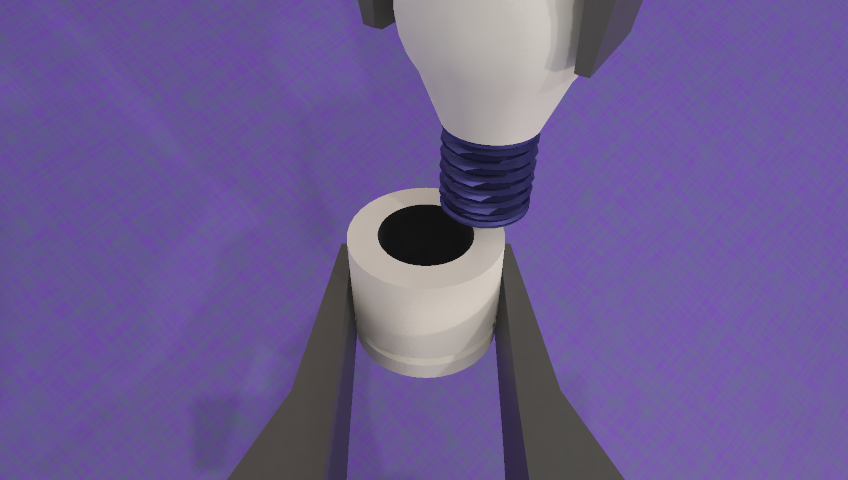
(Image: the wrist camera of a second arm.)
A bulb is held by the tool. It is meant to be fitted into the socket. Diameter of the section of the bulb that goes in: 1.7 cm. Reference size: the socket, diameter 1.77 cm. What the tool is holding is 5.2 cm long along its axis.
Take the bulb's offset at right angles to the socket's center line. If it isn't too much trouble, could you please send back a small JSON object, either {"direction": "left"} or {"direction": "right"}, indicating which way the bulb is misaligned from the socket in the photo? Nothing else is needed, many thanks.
{"direction": "right"}

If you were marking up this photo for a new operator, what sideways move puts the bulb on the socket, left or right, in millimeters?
Left, 10 mm

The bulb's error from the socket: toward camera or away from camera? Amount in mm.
Away from camera, 5 mm.
